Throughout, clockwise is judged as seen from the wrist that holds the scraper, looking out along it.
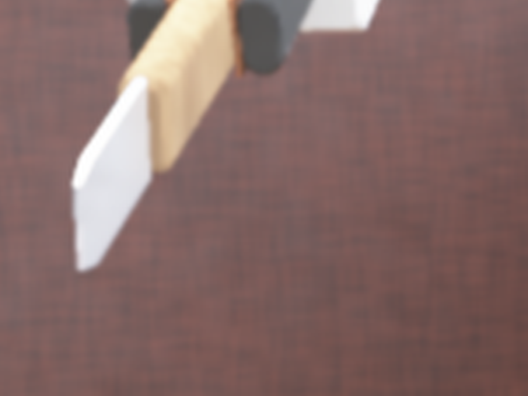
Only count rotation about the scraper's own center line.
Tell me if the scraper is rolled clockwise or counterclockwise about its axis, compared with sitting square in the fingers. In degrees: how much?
5.3 deg counterclockwise
